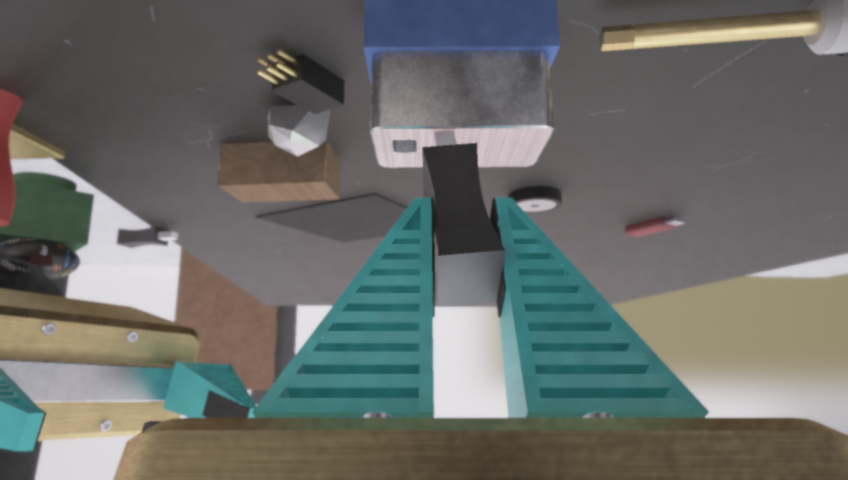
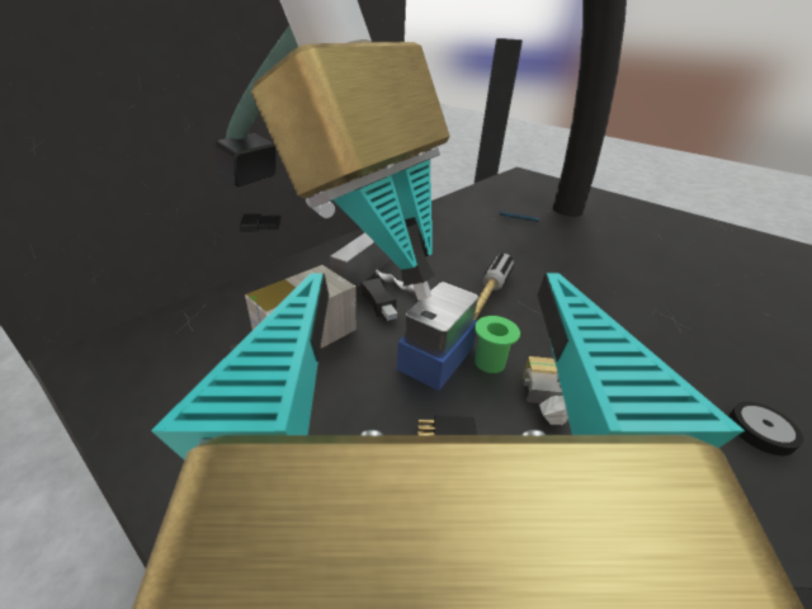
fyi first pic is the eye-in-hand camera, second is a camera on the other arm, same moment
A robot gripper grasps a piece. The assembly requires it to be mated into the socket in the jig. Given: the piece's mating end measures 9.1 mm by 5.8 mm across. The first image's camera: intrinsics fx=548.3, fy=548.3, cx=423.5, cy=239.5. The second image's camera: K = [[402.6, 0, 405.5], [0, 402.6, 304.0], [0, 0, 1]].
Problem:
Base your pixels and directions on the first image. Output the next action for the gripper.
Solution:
Tilt the piece's rear end 5° to the left and 30° away from the viewer, pivoting on its tip. Move the piece 11.7 mm to the left and 9.8 mm away from the viewer. Then guide it straight in.

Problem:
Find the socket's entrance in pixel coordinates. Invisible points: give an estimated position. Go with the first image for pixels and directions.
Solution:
(404, 146)

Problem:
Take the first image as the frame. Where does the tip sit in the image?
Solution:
(443, 143)

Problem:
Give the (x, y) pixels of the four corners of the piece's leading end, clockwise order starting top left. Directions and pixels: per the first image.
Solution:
(434, 131), (453, 130), (453, 154), (434, 156)

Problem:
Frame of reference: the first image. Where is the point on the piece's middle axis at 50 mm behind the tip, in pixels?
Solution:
(469, 278)

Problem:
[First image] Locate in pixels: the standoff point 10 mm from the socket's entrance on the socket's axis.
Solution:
(404, 177)

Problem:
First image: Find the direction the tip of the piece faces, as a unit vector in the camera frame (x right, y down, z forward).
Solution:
[-0.09, -0.73, 0.68]

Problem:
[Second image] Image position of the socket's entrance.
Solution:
(428, 314)

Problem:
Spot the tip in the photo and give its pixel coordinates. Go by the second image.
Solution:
(425, 298)

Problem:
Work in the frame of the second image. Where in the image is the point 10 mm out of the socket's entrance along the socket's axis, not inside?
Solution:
(429, 302)

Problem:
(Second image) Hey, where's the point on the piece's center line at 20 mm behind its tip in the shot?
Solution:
(415, 271)

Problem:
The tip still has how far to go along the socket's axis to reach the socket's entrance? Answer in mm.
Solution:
3.0 mm

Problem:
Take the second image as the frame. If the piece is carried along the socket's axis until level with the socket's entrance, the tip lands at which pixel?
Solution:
(424, 301)

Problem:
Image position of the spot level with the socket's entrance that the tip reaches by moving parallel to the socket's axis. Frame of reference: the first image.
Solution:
(443, 133)
